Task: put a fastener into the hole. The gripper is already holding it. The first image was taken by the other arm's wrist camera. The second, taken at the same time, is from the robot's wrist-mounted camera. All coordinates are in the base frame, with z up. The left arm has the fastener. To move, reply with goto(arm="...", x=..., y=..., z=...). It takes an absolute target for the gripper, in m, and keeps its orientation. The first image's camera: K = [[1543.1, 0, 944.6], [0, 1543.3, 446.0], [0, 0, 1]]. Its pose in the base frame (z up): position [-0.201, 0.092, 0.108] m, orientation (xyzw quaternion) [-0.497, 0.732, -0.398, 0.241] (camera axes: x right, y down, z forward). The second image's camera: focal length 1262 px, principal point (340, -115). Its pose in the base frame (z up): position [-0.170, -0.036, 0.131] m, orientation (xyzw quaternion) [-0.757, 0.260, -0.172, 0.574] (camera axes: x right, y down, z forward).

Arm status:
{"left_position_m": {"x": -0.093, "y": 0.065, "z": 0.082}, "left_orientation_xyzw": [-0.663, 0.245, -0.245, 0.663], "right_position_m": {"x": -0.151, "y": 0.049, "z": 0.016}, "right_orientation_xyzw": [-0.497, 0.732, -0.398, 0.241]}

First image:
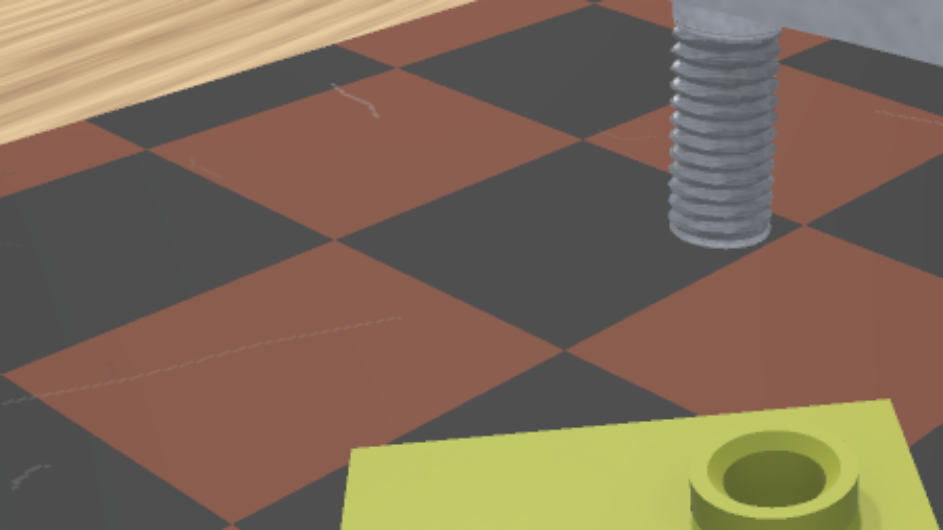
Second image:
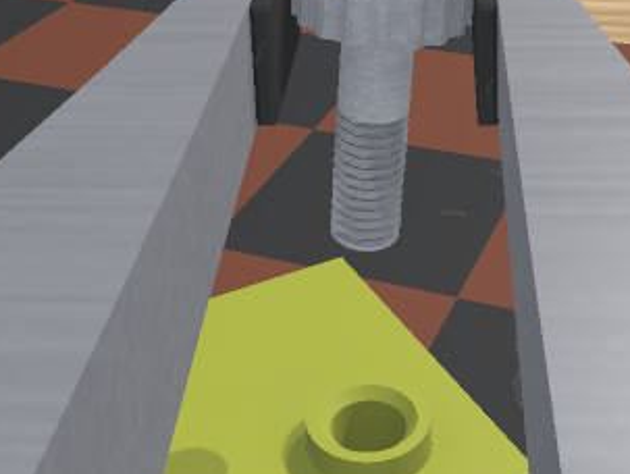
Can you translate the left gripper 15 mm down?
goto(arm="left", x=-0.093, y=0.065, z=0.067)

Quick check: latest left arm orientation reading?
[-0.663, 0.245, -0.245, 0.663]
